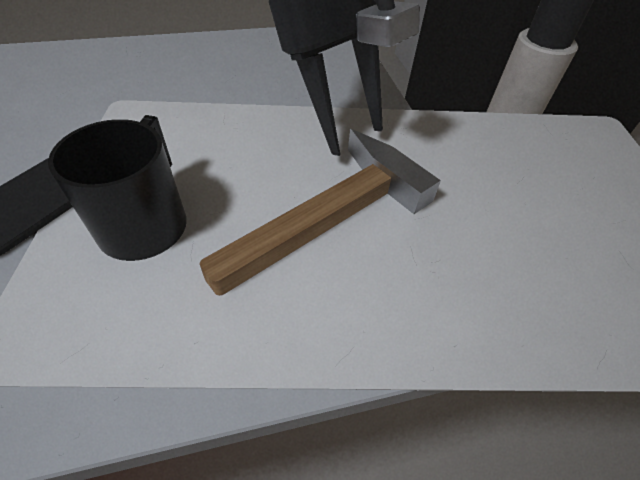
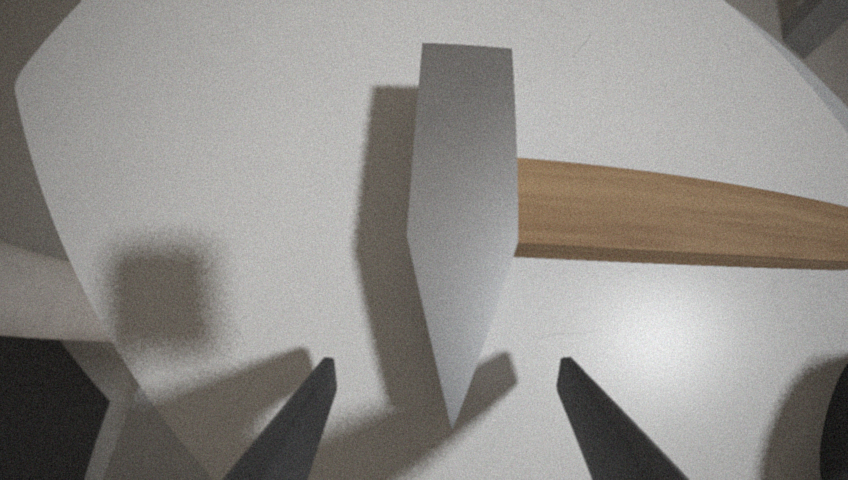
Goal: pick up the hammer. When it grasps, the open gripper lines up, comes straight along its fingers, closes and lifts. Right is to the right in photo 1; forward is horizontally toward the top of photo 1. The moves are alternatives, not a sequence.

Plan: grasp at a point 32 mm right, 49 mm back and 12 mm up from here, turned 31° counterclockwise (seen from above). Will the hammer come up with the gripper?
No.

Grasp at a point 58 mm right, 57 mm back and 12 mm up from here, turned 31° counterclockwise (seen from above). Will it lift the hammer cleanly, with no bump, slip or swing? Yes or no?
No

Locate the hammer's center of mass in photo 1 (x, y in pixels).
(385, 177)
